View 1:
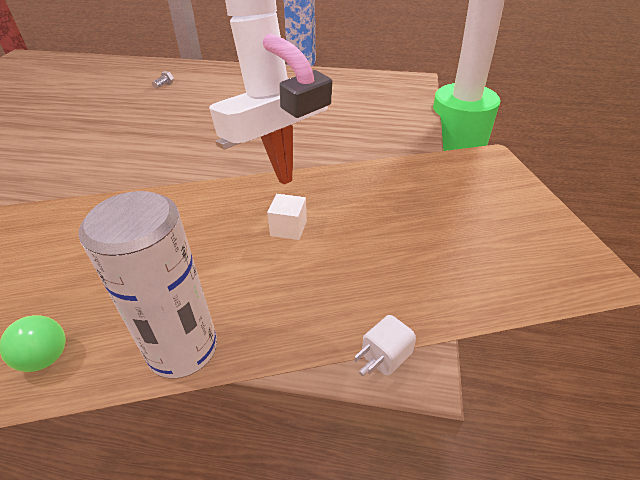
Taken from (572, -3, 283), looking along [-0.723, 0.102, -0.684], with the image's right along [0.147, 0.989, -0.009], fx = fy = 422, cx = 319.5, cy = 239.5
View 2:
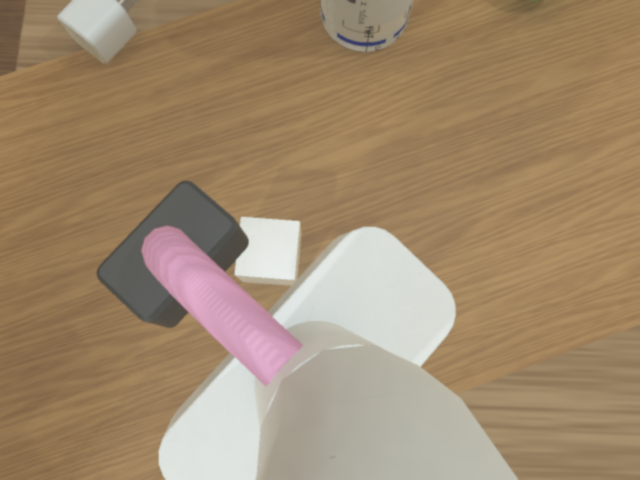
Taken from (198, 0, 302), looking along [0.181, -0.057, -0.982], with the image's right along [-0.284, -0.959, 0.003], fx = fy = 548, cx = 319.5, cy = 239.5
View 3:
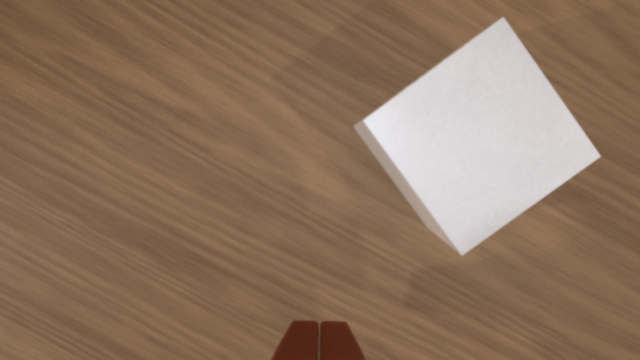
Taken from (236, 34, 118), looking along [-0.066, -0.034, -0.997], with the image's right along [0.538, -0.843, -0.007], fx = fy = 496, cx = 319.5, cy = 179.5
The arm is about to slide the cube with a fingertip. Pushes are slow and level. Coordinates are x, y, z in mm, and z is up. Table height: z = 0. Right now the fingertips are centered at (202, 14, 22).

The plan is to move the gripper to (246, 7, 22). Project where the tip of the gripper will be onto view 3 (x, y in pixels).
(468, 170)

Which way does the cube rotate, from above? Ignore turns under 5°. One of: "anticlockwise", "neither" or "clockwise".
anticlockwise
